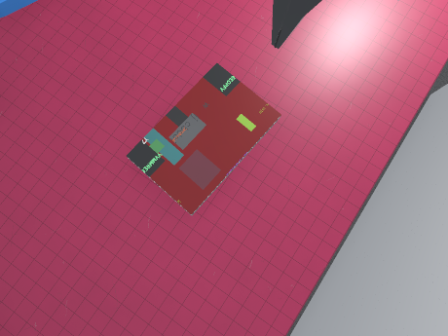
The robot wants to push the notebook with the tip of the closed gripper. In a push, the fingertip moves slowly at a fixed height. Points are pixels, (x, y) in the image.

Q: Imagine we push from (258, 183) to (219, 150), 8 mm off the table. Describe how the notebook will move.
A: It slides along with almost no turn.
